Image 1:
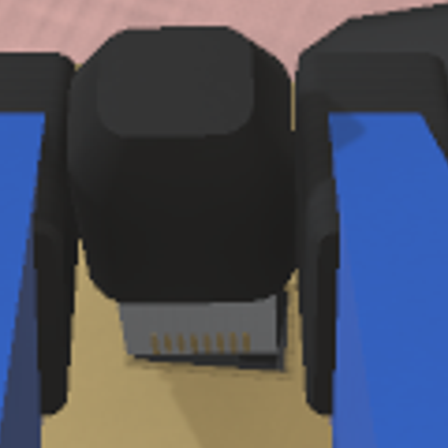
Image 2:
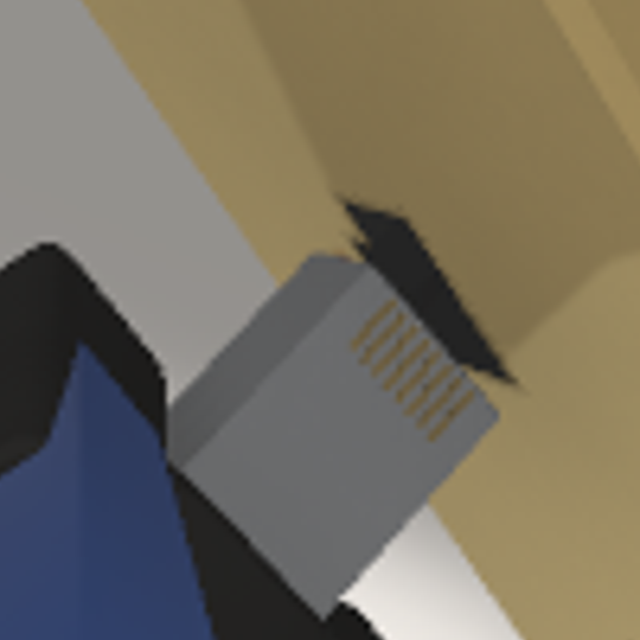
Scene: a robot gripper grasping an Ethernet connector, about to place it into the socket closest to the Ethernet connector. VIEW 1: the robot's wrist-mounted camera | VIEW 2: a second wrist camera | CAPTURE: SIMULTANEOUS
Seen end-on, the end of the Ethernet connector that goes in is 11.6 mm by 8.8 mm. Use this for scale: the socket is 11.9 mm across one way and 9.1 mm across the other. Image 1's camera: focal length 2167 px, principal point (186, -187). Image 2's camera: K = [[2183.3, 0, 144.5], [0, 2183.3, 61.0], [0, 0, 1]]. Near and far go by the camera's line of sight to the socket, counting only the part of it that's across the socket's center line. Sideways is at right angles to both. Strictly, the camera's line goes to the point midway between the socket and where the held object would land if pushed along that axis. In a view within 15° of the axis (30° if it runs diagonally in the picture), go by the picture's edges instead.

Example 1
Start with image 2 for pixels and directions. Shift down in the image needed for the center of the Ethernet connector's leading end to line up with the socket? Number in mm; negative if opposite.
-0.9

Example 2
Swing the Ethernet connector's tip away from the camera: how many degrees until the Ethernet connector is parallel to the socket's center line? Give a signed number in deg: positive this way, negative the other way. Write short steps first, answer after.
If it were straight, the Ethernet connector would be seen about 73° from end-on
It's seen about 76° from end-on
Its rear end leans 76 - 73 = 3° away from the camera, so its tip points toward the camera
Answer: 3

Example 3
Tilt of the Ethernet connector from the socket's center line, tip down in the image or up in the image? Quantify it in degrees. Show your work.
Tip at (408, 330)
10 mm back along its center line: (286, 466)
If it were straight, that would be at (277, 454)
The difference has a component of 14.5 px down in the image
At about 19.2 px/mm, that's 14.5 / 19.2 = 0.8 mm
Its rear end leans asin(0.8 / 10) = 5° that way, so its tip points up in the image
Answer: Up, 5 degrees

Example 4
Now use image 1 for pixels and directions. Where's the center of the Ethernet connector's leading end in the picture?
(201, 314)

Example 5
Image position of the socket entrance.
(212, 324)

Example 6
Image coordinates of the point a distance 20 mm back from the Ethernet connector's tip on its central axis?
(188, 196)

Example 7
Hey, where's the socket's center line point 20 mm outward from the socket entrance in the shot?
(224, 211)

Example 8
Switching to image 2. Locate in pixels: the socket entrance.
(427, 291)

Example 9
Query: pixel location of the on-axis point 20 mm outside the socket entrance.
(159, 542)

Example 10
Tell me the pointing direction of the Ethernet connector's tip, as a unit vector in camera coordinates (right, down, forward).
[0.68, -0.69, 0.26]

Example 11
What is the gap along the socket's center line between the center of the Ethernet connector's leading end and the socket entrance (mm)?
2.2 mm

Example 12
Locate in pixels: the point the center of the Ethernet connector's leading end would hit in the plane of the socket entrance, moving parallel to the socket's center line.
(437, 303)

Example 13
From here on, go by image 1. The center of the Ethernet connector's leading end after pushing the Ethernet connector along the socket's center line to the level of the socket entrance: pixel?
(200, 326)

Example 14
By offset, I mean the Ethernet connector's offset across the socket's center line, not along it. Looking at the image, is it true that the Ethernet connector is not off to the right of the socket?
Yes

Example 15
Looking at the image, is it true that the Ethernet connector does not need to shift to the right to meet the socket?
No
